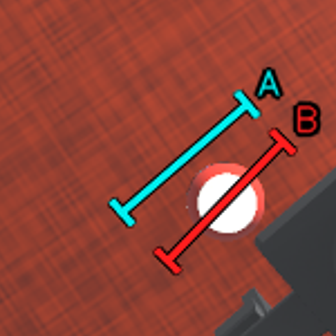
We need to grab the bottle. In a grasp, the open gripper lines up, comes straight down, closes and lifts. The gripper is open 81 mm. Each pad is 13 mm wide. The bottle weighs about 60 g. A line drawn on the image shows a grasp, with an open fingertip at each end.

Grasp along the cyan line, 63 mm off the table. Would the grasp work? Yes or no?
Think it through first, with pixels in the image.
Open fingertips: [122, 212] and [247, 104]
Way in: clear.
Between the pads: nothing. They close 6 mm to the side of it.
Answer: No
